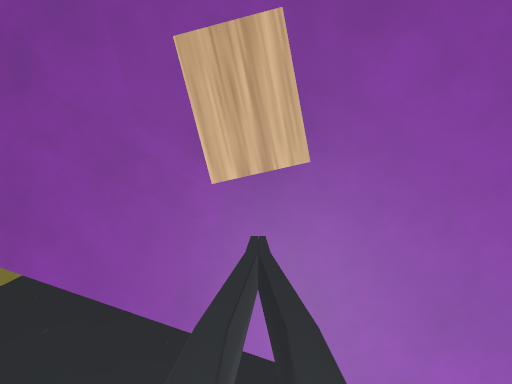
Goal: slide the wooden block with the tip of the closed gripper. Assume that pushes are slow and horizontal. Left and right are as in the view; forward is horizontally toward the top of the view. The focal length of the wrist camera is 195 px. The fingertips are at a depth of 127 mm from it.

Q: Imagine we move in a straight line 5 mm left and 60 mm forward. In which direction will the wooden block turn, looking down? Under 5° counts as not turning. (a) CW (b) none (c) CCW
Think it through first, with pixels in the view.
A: The push goes from [258, 252] to [250, 159].
In the view, it goes mostly up.
The center of mass is at [247, 111]. Projected to the push's height, it's at [246, 107].
The push's line passes through the center of mass.
Pushing up, through the center of mass, slides it with almost no turn.
Answer: b
